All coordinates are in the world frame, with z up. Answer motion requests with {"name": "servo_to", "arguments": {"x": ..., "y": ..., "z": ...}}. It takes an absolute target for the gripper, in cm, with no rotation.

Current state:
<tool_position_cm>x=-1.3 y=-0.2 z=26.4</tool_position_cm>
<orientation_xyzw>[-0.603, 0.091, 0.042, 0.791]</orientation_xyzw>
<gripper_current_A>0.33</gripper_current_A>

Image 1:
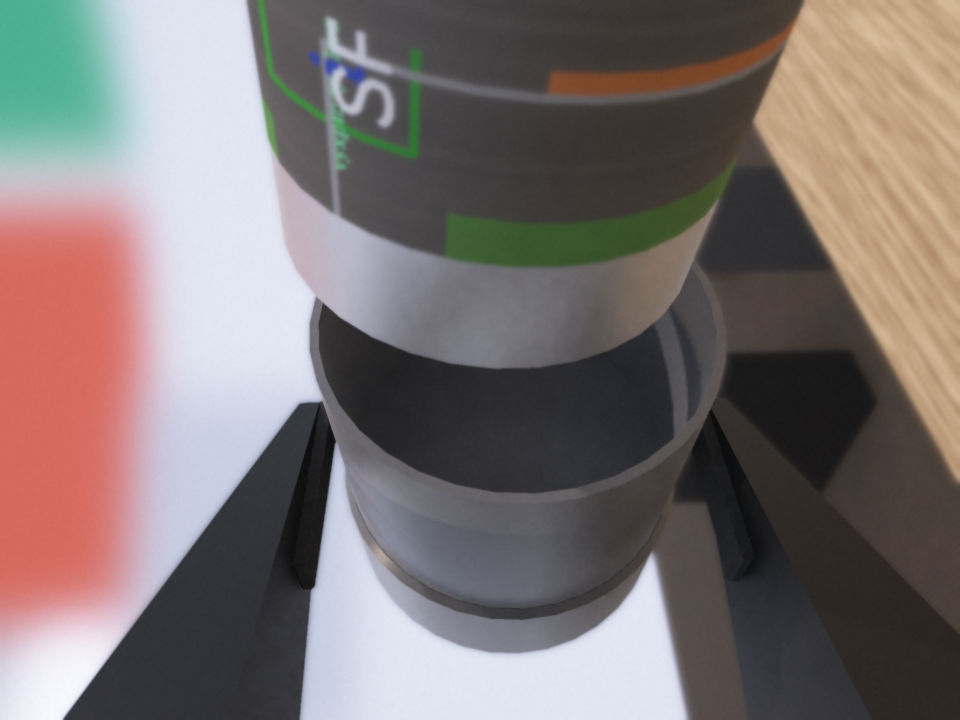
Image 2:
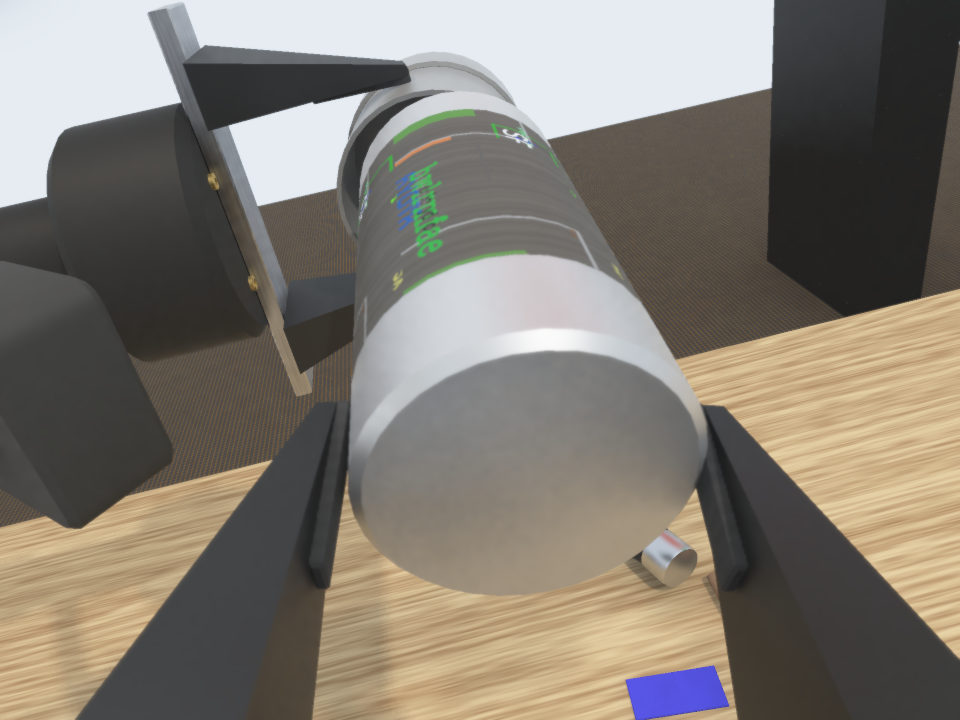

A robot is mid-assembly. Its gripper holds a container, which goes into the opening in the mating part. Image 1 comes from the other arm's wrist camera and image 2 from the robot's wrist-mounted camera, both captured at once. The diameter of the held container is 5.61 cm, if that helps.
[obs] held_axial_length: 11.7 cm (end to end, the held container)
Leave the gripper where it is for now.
{"name": "servo_to", "arguments": {"x": -1.3, "y": -0.2, "z": 26.4}}
